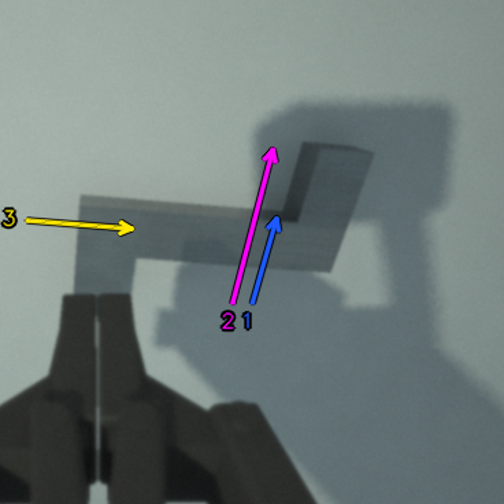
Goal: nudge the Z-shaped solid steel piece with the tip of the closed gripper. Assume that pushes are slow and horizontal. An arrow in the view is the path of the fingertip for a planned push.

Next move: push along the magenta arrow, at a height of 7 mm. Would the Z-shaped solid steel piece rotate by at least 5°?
Yes
